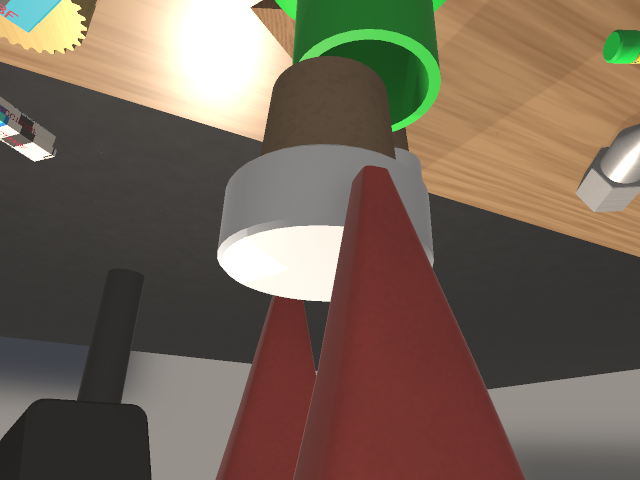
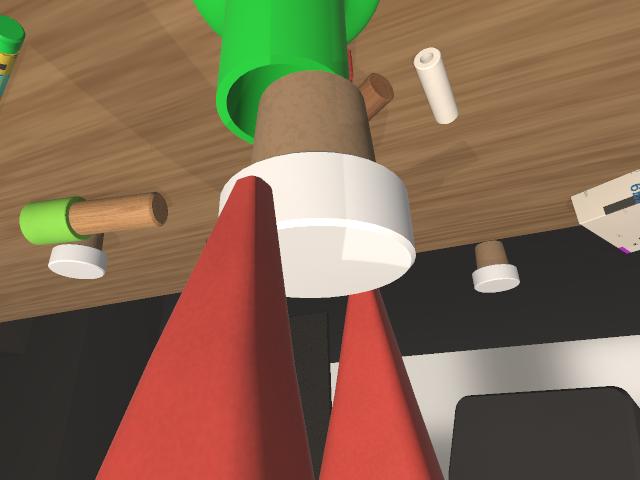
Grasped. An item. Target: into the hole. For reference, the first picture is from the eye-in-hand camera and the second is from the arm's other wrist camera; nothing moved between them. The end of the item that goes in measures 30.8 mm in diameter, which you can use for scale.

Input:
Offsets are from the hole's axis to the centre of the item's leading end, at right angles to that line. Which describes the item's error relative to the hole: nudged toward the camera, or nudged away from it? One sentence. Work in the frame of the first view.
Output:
It's nudged toward the camera.
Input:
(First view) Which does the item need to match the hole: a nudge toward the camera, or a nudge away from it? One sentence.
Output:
It needs a nudge away from the camera.
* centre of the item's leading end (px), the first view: (329, 100)
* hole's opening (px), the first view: (364, 90)
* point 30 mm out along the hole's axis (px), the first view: (366, 193)
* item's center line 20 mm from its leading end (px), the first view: (327, 170)
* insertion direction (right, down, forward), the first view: [0.03, -0.91, 0.42]
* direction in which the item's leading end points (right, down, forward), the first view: [0.03, -0.91, 0.42]
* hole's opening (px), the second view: (284, 109)
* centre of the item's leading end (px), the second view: (312, 112)
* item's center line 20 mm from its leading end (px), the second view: (313, 176)
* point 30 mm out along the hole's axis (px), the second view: (283, 203)
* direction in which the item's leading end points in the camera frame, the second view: [-0.03, -0.90, 0.43]
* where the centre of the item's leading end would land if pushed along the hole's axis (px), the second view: (311, 95)
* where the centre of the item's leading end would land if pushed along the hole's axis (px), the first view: (329, 83)
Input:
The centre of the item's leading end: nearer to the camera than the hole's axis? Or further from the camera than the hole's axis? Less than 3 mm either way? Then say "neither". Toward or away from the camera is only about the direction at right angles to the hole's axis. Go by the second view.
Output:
nearer
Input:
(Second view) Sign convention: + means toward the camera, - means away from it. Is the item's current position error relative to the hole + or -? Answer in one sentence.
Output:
The error is +.
